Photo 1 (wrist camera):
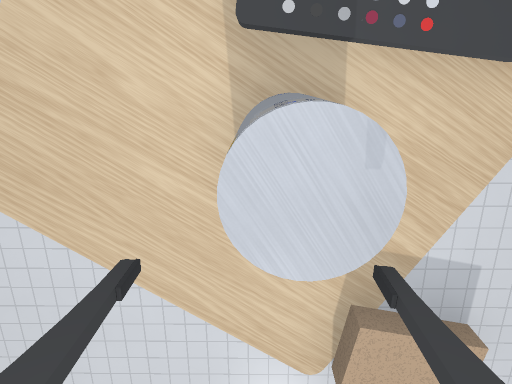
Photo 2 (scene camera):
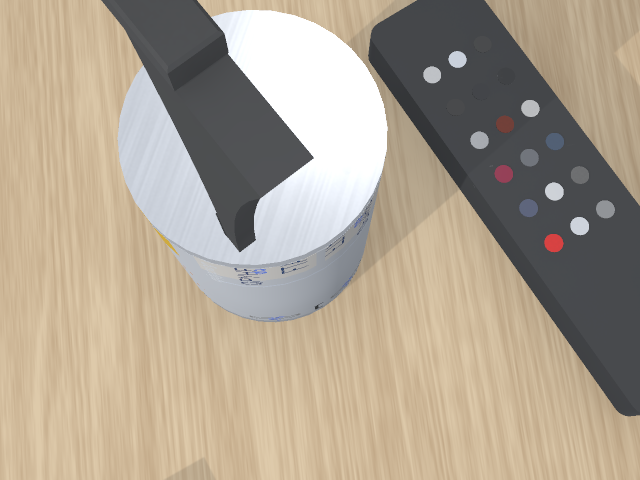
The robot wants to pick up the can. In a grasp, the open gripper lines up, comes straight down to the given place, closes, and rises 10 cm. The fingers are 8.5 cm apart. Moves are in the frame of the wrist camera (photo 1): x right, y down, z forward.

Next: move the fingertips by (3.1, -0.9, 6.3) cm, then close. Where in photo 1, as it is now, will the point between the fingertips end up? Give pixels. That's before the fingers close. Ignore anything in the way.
(312, 226)

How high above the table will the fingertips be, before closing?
6.3 cm

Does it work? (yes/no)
no

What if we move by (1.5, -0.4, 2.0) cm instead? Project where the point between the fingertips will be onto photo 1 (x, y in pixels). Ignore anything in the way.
(291, 247)

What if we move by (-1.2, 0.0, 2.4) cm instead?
(228, 255)

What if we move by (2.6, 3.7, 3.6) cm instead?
(311, 329)

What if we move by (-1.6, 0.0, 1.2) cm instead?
(216, 260)
